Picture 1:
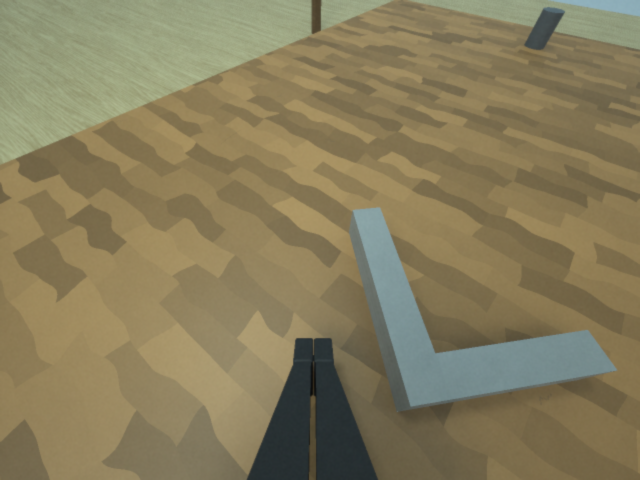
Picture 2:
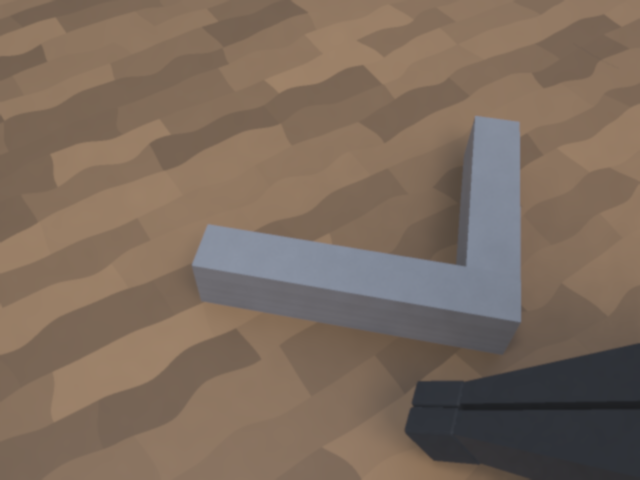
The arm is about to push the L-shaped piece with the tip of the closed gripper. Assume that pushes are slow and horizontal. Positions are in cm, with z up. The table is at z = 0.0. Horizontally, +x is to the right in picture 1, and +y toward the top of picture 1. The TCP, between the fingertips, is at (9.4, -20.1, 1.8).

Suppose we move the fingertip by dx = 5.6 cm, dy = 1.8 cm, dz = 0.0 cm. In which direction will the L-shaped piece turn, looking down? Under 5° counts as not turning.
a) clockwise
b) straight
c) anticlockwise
b
